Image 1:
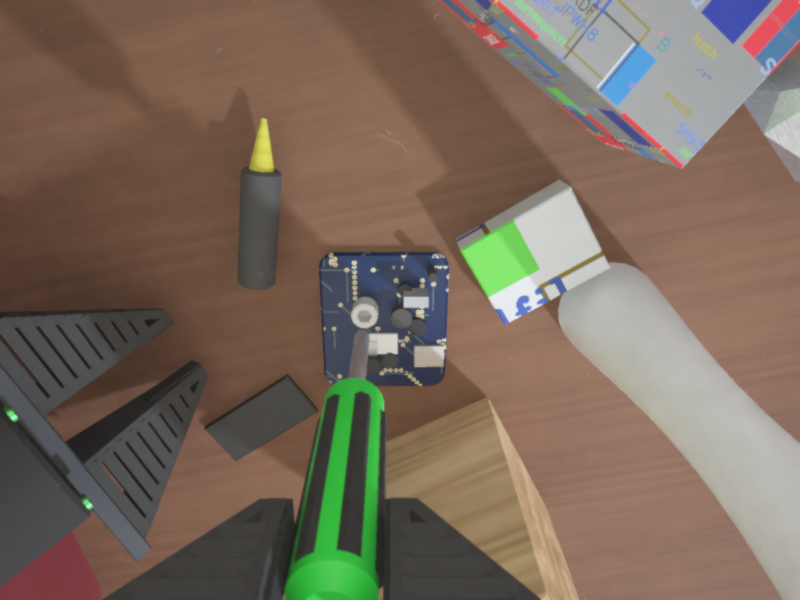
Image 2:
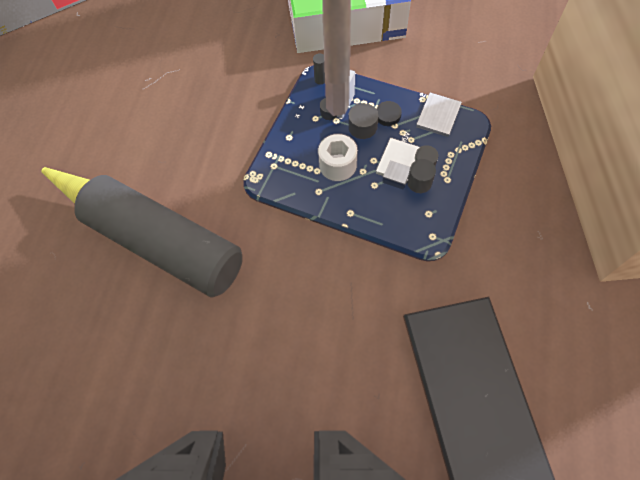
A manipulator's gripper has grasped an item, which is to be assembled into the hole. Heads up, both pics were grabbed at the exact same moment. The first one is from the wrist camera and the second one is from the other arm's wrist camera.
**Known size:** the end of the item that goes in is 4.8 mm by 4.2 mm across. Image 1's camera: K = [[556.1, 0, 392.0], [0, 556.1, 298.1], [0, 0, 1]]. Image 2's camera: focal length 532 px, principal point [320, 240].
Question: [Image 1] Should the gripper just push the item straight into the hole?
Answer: Yes. It's lined up and straight, so slide it straight in.
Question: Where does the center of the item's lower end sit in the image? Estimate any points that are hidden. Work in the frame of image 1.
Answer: [362, 335]
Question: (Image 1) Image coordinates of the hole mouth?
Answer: [364, 316]
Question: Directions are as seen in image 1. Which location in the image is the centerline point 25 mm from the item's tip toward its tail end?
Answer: [357, 374]
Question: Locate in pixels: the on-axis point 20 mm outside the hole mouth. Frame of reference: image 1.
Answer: [361, 342]
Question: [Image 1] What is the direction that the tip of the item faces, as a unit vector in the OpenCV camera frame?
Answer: [0.00, -0.37, 0.93]
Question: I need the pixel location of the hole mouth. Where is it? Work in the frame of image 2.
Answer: [337, 149]
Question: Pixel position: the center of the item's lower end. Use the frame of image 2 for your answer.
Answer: [337, 108]
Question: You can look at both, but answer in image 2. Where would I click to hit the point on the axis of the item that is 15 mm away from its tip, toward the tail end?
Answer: [337, 55]
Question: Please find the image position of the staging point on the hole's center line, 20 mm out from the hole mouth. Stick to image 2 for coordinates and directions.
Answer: [337, 91]
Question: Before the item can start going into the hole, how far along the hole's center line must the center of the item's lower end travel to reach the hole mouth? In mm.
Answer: 15 mm
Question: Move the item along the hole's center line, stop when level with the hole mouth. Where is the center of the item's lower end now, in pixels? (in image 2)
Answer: [338, 149]
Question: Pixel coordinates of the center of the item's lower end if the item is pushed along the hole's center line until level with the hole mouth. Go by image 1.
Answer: [364, 316]
